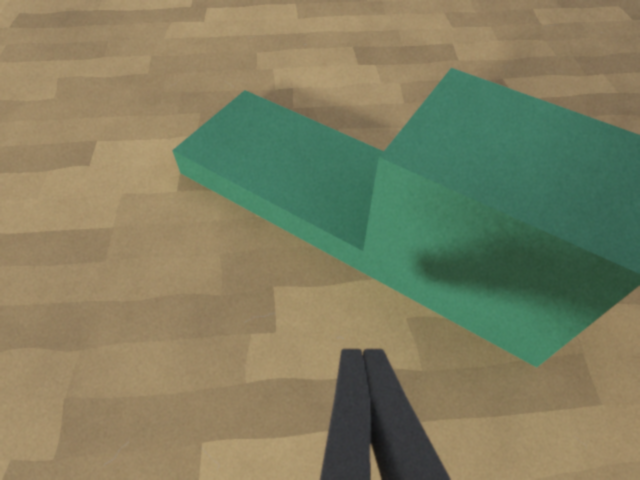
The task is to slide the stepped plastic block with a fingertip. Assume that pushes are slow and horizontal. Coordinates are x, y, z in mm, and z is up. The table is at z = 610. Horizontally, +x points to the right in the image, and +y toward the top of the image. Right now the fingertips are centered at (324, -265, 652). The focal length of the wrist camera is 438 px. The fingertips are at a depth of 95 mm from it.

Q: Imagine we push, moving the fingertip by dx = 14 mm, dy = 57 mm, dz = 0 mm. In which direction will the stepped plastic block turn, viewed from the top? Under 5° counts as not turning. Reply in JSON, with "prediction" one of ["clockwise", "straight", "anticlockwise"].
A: {"prediction": "clockwise"}

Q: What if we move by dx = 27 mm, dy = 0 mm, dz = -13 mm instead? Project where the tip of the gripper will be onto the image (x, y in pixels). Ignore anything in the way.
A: (469, 387)

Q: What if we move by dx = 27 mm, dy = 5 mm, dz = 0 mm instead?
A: (481, 349)

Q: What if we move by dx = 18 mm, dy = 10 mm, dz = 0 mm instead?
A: (437, 326)
